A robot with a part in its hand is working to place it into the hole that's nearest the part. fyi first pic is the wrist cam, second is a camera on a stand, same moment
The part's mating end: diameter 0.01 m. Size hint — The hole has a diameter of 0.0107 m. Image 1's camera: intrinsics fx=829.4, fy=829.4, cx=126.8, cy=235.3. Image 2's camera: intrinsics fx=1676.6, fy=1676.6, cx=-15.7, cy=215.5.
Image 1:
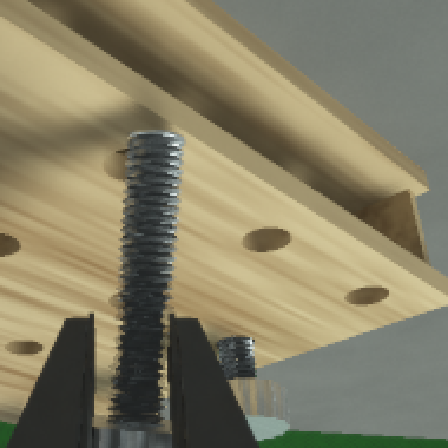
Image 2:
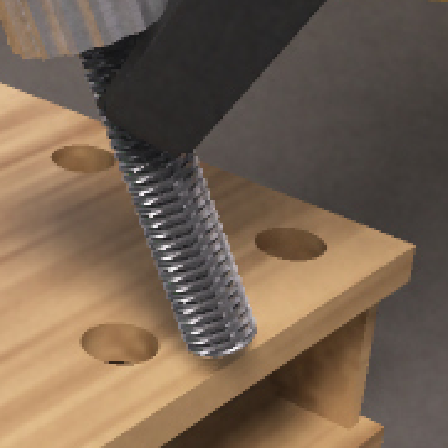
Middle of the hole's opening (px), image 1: (132, 165)
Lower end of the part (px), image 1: (156, 136)
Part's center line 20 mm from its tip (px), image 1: (147, 255)
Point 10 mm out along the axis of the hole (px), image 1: (133, 212)
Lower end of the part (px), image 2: (223, 339)
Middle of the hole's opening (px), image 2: (120, 343)
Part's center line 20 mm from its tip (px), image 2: (174, 208)
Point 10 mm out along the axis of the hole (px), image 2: (125, 278)
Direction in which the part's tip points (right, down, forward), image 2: [0.36, 0.86, 0.35]
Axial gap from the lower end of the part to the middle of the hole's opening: 3 mm
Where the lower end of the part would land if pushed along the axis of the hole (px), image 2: (220, 360)
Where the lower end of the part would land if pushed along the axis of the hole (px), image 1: (155, 121)
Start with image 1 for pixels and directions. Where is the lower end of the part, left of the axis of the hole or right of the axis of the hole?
Right
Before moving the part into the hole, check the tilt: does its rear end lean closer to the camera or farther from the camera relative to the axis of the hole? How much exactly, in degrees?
22° farther
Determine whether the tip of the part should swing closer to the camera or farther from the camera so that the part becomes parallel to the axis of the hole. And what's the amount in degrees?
22° farther
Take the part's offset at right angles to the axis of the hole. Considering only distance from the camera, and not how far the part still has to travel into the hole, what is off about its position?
It is too close to the camera
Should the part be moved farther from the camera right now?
Yes
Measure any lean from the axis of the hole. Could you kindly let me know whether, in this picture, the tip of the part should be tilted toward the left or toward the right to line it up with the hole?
The tip should be tilted toward the left.
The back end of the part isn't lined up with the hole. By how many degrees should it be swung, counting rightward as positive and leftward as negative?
+7°
